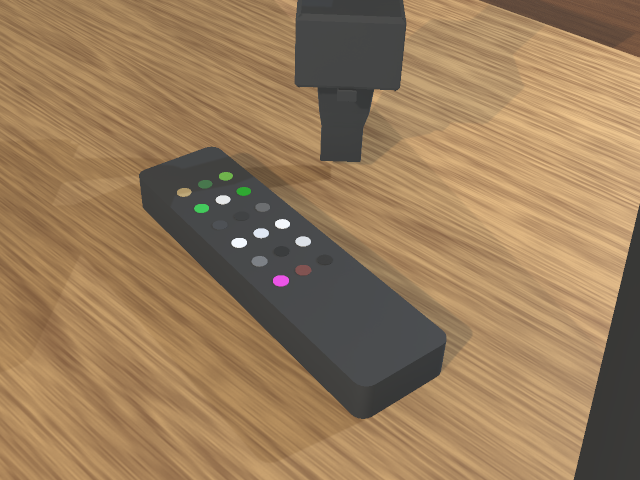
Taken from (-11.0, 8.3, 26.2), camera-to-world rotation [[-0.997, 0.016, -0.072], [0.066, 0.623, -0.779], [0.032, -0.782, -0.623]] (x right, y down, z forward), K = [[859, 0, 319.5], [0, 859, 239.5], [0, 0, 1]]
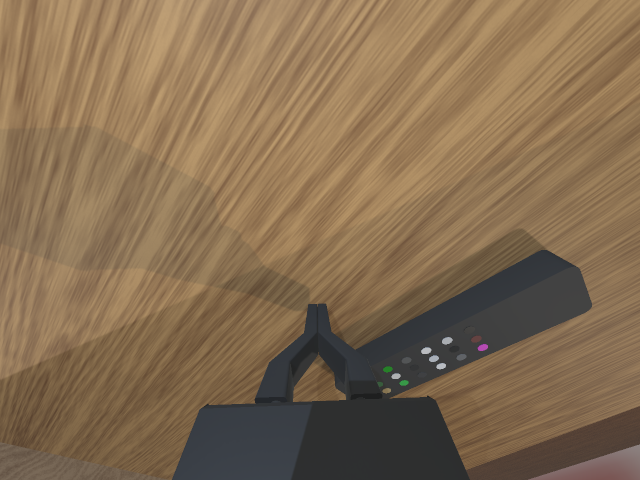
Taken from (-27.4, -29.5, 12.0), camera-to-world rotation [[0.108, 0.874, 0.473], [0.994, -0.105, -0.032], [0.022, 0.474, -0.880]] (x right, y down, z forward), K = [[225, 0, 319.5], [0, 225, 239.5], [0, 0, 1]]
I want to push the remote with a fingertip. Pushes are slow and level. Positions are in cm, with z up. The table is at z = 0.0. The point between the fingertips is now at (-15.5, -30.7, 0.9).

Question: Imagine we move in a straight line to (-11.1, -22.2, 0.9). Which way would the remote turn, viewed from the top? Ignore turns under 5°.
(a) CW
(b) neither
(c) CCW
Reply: c

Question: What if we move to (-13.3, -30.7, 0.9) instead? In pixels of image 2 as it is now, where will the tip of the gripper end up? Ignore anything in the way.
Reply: (321, 337)
